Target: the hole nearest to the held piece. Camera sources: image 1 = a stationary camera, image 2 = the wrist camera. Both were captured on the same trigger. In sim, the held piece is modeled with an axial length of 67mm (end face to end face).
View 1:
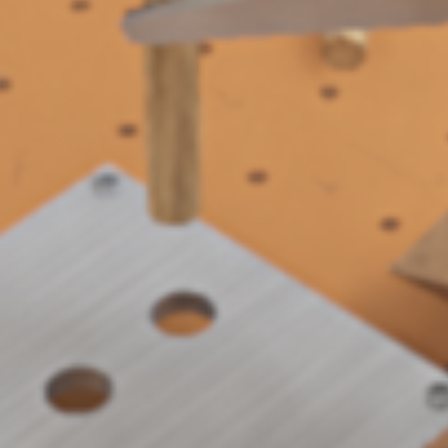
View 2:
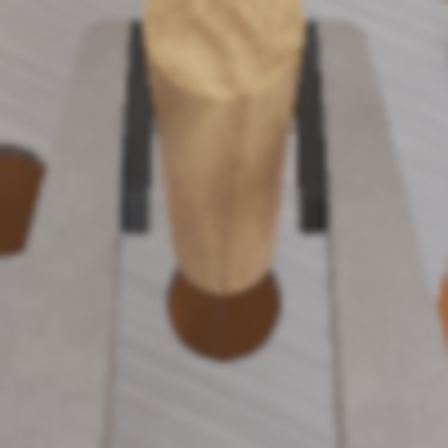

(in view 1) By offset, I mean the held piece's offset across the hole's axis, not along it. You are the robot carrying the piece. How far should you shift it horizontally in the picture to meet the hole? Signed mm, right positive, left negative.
+1.1 mm

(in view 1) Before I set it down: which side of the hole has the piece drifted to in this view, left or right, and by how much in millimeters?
Left, 1.1 millimeters

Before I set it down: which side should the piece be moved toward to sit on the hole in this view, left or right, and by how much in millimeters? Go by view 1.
Right, 1.1 millimeters
